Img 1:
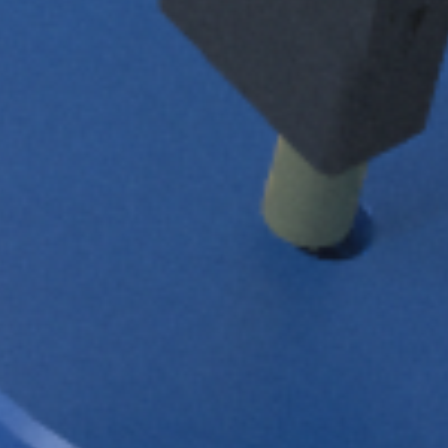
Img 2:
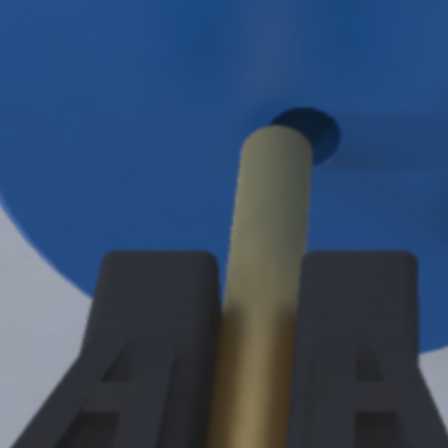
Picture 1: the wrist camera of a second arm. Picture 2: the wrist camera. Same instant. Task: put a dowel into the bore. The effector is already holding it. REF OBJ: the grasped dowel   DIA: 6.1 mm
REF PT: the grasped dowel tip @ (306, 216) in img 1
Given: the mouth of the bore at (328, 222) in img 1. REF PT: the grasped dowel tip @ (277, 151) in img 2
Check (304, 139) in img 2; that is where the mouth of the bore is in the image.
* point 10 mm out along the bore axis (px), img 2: (303, 213)
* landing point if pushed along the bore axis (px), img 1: (301, 234)

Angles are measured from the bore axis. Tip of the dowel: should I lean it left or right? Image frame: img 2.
Left.
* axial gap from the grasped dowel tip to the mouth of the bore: 1.8 mm
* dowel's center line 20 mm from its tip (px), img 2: (262, 313)

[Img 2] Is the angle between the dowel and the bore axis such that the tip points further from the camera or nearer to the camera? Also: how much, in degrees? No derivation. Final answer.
0 degrees
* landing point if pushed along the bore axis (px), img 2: (277, 139)

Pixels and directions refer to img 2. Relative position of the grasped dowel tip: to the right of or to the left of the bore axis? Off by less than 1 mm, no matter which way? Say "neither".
left

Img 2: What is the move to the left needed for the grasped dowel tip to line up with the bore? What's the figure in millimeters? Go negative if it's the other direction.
-2.3
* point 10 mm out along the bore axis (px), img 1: (358, 121)
